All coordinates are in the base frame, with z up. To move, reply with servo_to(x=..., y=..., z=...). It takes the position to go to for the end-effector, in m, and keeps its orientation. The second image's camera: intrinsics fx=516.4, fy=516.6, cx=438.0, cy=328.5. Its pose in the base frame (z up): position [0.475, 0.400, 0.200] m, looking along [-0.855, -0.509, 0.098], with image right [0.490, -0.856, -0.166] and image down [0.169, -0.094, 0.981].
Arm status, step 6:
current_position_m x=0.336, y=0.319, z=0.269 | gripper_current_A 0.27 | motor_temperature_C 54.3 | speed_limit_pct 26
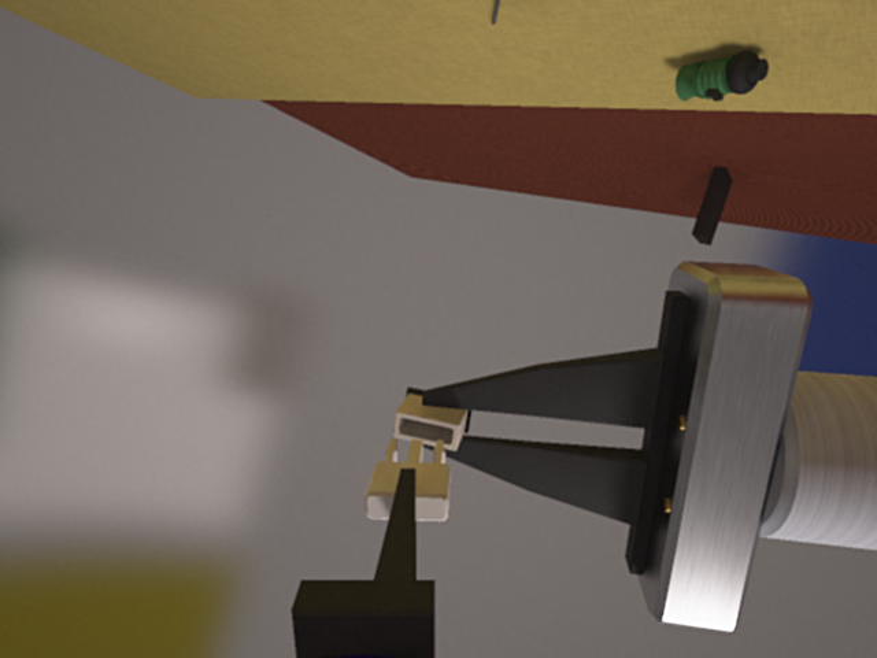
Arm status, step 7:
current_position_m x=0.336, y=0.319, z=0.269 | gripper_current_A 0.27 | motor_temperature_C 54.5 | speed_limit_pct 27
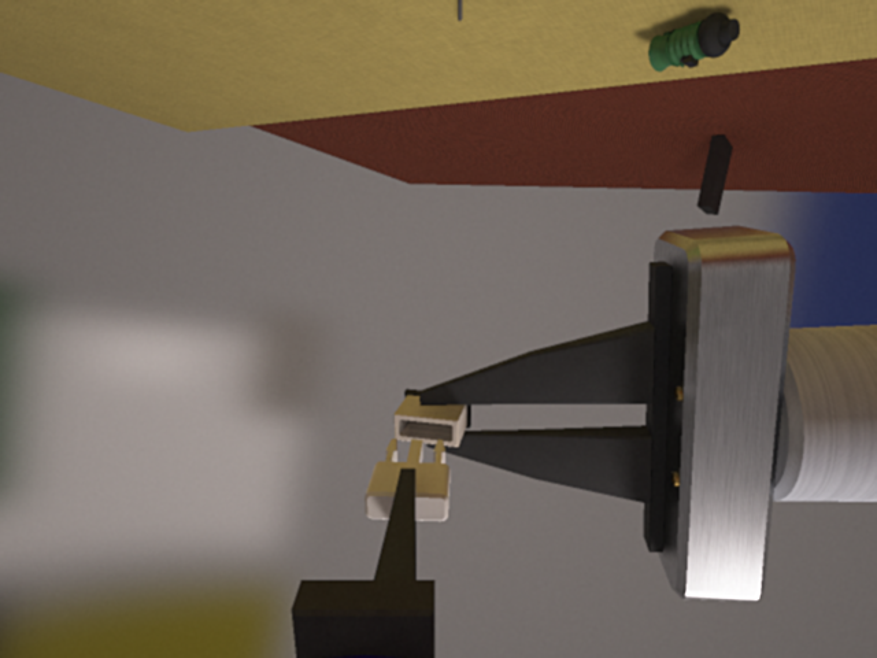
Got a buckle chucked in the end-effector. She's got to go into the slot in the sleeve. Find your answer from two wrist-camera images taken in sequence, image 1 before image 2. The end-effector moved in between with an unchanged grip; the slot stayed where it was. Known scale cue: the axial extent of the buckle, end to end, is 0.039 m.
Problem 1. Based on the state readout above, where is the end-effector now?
x=0.336, y=0.319, z=0.269

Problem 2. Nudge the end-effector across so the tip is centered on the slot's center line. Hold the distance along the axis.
servo_to(x=0.336, y=0.319, z=0.269)
